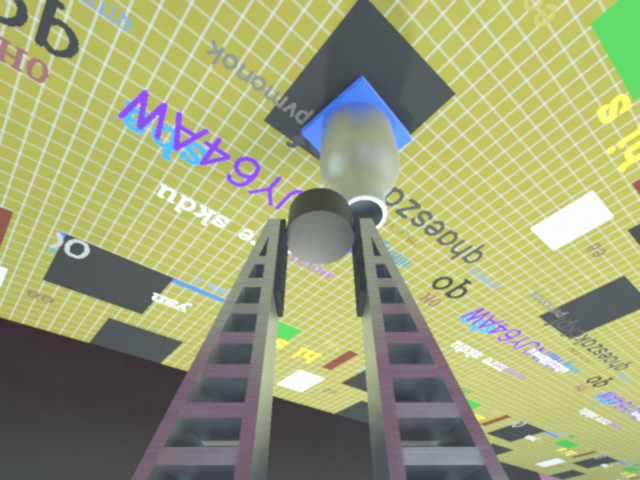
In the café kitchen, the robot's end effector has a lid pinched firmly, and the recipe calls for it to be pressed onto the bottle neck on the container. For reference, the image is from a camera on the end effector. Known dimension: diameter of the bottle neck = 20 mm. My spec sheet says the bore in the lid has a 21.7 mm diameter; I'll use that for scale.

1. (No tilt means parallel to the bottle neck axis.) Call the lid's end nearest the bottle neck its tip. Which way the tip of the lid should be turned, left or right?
It should be turned to the right.
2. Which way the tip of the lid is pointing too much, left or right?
It points too much to the left.
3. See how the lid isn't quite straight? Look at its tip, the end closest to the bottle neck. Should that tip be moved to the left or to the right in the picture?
Right
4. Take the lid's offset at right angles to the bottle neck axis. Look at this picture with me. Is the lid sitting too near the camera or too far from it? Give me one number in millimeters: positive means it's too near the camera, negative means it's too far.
+5.7 mm
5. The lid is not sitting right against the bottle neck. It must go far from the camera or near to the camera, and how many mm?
Far from the camera, by 5.7 mm.
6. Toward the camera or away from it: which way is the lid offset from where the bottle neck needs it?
Toward
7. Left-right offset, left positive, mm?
18.1 mm
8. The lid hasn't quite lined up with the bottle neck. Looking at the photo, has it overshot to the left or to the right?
It has overshot to the left.
